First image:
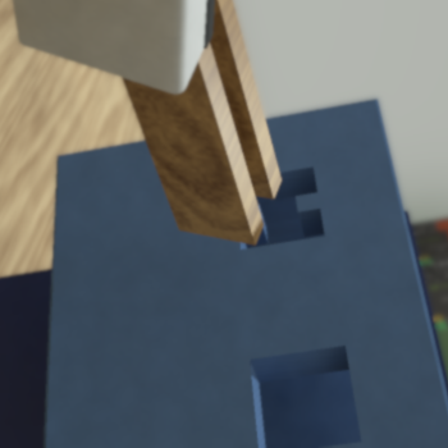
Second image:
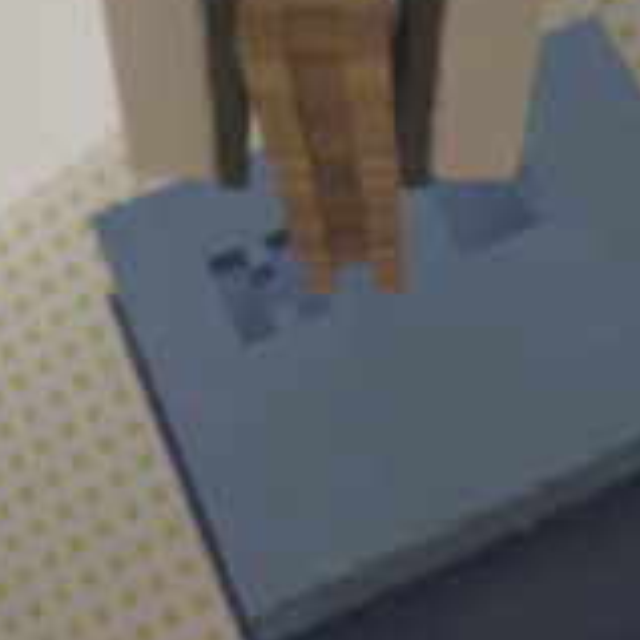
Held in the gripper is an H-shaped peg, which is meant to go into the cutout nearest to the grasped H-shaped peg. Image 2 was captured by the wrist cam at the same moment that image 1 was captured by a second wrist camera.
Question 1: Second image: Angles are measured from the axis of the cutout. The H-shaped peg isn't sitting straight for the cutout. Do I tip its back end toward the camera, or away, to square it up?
Away

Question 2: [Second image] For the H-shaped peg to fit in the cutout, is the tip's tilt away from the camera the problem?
Yes

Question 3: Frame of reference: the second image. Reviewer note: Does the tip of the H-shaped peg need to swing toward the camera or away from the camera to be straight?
The tip needs to swing 1.8° toward the camera.

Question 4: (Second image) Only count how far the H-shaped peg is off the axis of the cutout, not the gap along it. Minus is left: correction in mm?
-8 mm

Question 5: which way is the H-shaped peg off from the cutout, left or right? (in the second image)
right

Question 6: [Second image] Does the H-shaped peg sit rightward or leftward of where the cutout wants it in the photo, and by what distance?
Rightward, 8 mm

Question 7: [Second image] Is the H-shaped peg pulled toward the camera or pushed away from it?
pulled

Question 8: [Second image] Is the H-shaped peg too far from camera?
No

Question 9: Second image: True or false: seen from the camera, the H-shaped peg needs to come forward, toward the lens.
False

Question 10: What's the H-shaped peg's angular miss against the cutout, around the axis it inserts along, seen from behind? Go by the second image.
23.9 degrees clockwise

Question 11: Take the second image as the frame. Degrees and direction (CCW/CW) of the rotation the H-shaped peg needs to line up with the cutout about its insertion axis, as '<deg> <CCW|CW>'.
23.9 CCW

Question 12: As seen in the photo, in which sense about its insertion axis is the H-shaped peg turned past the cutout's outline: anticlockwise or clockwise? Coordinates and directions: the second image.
clockwise

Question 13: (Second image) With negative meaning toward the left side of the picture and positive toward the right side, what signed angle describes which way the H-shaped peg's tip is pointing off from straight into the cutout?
+4.1°

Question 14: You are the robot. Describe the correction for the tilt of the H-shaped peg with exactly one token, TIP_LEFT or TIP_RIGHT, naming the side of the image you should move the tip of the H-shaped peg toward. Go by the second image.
TIP_LEFT

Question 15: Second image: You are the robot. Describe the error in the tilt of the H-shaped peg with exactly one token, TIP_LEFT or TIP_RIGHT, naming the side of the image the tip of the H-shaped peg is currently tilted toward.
TIP_RIGHT
